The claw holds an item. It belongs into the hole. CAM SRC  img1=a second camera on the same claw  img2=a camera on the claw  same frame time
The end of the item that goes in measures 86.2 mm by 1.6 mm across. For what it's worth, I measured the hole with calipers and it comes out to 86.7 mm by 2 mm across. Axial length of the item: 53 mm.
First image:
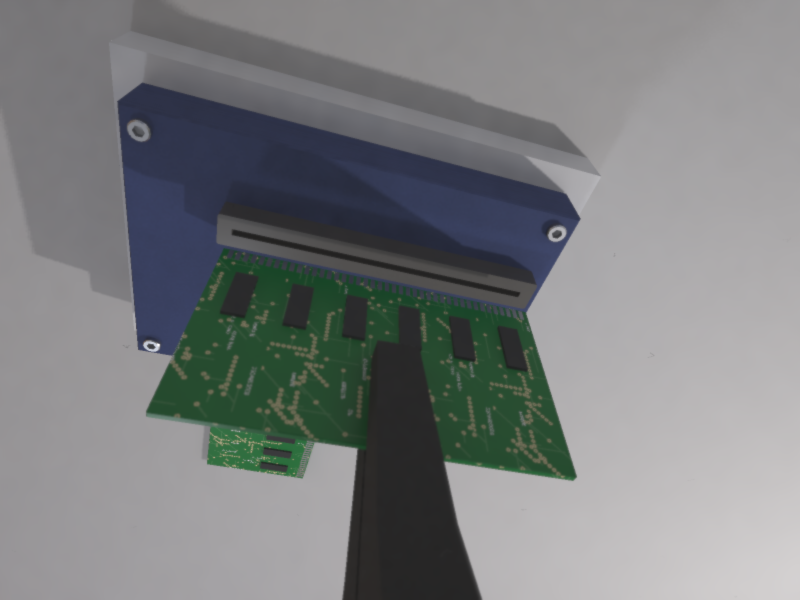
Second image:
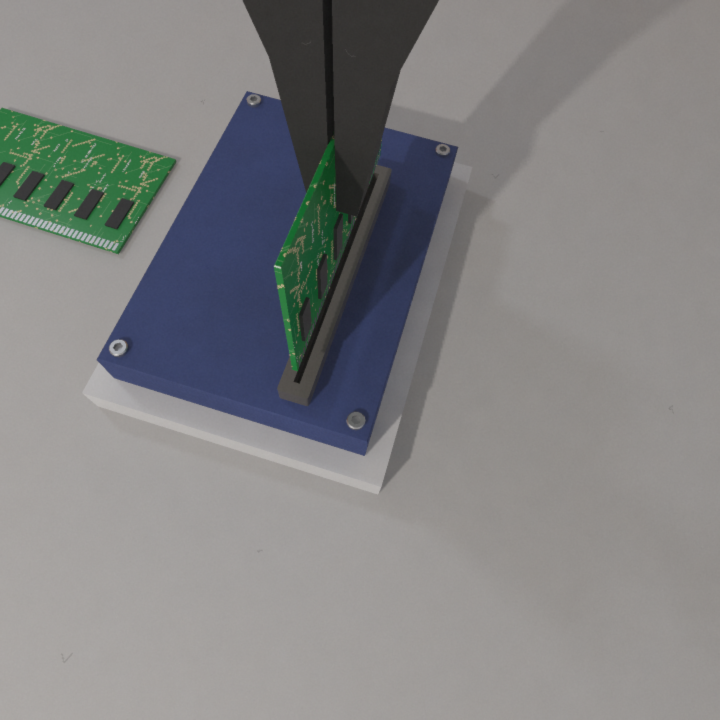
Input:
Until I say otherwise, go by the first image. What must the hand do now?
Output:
It's lined up and straight, so slide it straight in.
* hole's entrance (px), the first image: [383, 265]
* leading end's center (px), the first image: [382, 283]
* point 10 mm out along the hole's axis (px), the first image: [382, 286]
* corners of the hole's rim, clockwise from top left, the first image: [237, 230], [515, 291], [513, 296], [237, 236]
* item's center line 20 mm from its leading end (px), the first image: [380, 333]
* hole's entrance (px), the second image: [340, 267]
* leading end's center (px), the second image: [340, 252]
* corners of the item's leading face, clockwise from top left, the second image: [374, 159], [378, 160], [300, 365], [294, 363]
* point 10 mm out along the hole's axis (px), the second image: [340, 250]
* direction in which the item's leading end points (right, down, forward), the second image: [-0.05, 0.41, 0.91]
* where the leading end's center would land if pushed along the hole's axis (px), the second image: [340, 267]
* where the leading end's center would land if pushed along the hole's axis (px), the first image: [383, 265]
